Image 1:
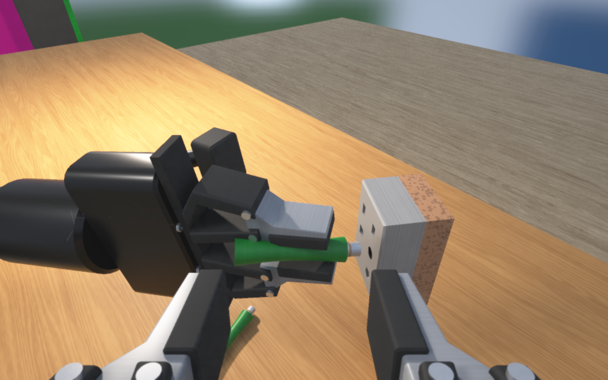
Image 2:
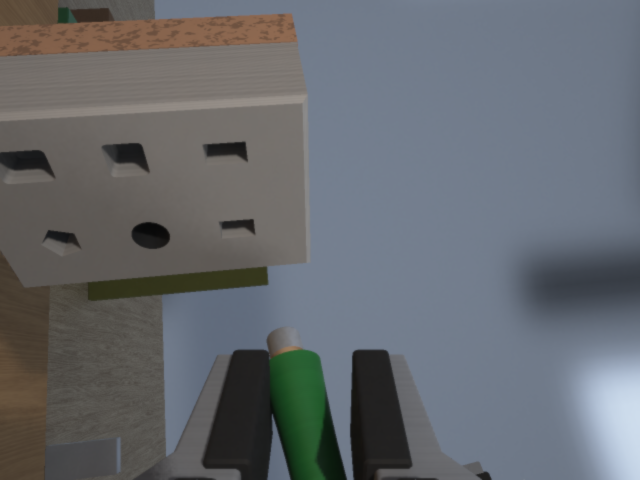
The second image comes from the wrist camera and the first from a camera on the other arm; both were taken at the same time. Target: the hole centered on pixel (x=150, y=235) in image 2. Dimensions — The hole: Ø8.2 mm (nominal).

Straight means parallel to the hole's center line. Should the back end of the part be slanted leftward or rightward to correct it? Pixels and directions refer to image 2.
It should be slanted leftward.
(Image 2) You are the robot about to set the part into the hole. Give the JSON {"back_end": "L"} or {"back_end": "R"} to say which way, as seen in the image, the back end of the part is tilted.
{"back_end": "R"}
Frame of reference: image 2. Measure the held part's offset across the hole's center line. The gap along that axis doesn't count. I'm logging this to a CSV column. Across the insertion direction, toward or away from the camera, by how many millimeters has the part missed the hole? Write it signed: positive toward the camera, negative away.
-16
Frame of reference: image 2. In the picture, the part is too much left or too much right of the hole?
Too much right
